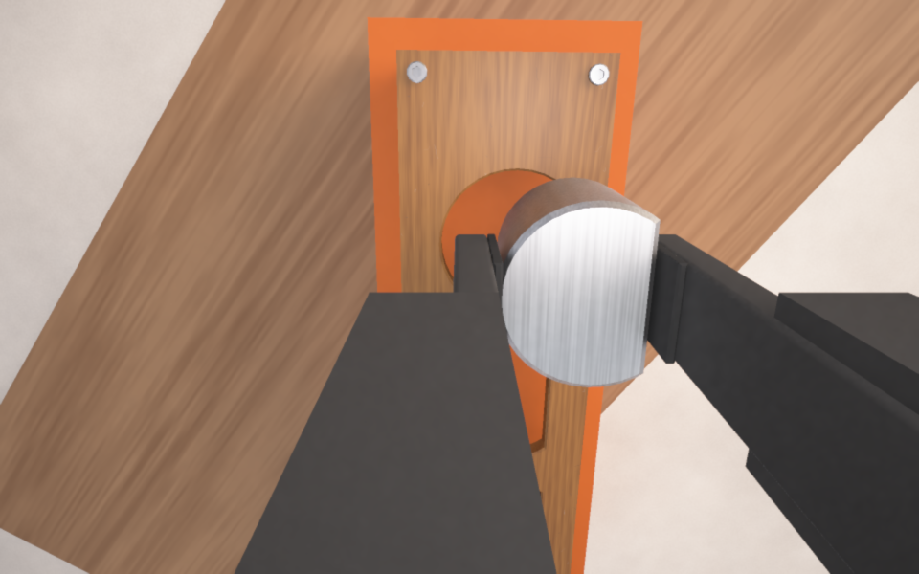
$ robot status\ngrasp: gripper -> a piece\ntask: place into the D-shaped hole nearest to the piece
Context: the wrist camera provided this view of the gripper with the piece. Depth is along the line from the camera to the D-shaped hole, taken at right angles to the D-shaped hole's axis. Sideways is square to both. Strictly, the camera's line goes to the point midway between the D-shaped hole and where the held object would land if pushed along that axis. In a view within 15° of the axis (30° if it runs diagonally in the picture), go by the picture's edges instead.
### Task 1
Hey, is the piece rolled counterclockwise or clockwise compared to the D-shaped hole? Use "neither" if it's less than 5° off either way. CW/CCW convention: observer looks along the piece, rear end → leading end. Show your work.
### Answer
Across its leading end, its midline runs from (516, 248) to (620, 250)
Matched to the D-shaped hole, that would run from (516, 247) to (620, 250)
So it's rolled about 1° counterclockwise
Answer: neither
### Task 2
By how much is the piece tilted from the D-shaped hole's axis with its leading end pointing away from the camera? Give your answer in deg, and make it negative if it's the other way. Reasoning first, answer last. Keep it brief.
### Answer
If it were straight, the piece would be seen about 18° from end-on
It's seen about 15° from end-on
Its rear end leans 18 - 15 = 3° closer to the camera, so its leading end points farther from the camera
Answer: 3
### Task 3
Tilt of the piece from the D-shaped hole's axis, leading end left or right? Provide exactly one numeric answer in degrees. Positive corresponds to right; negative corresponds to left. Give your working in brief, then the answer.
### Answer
Leading end at (568, 249)
30 mm back along its center line: (584, 279)
If it were straight, that would be at (592, 282)
The difference has a component of 6.3 px left
At about 4.47 px/mm, that's 6.3 / 4.47 = 1.4 mm
Its rear end leans asin(1.4 / 30) = 3° that way, so its leading end points right
Answer: 3
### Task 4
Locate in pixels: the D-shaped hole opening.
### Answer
(514, 245)
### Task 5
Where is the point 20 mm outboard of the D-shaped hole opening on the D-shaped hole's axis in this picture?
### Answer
(521, 263)
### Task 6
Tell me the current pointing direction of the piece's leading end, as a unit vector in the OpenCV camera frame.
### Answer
[0.07, -0.29, 0.95]
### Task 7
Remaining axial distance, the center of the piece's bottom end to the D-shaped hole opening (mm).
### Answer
7.6 mm
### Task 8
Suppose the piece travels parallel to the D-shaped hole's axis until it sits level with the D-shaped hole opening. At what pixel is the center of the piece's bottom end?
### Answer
(563, 242)
